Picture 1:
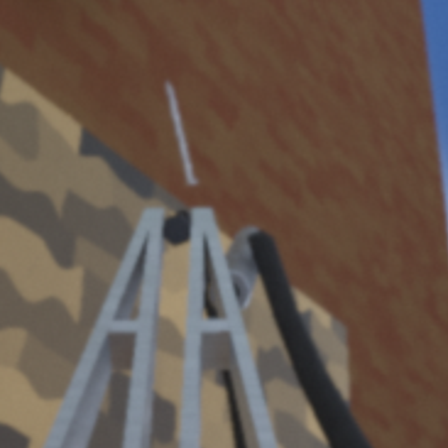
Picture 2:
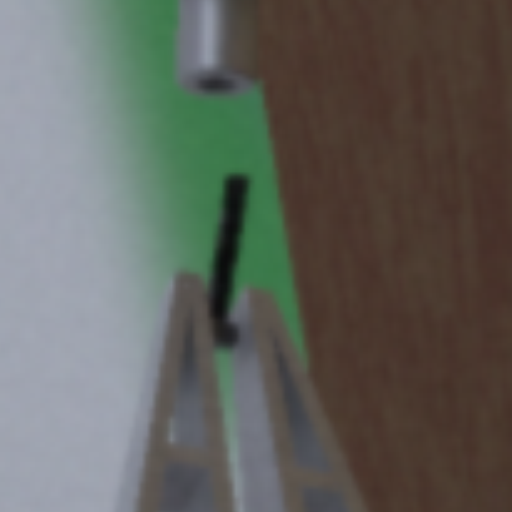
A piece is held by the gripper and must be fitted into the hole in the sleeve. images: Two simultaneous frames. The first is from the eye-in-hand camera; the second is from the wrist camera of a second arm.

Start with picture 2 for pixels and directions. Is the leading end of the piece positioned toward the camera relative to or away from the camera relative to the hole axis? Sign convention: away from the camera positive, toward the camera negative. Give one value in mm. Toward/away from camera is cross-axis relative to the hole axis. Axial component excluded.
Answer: 16.3
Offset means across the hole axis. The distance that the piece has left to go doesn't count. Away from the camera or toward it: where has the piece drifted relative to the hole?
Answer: Away from it
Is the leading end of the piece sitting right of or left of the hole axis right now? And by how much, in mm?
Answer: 2.4 mm right
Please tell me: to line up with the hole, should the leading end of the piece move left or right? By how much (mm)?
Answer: 2.4 mm left
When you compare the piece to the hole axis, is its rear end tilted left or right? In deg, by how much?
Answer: 8° left
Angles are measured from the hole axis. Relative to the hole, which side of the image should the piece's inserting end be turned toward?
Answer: Left
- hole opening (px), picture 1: [229, 292]
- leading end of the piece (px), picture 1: [182, 217]
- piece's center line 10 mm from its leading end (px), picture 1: [179, 224]
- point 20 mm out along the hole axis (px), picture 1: [214, 325]
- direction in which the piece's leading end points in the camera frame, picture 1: [-0.01, 0.14, 0.99]
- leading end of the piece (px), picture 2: [238, 176]
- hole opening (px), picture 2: [216, 85]
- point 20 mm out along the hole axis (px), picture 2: [214, 280]
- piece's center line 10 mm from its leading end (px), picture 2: [224, 265]
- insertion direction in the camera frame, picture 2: [0.01, -0.94, 0.33]
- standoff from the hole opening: 4.5 mm
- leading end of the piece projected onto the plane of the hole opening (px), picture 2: [238, 138]
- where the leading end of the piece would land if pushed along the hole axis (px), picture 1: [186, 213]
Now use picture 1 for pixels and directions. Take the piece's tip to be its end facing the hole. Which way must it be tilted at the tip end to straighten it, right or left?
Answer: right
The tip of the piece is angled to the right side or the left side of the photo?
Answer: It is angled to the left side.
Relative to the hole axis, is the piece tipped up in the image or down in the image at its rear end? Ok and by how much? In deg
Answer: 4° up
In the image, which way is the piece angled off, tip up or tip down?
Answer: Tip down
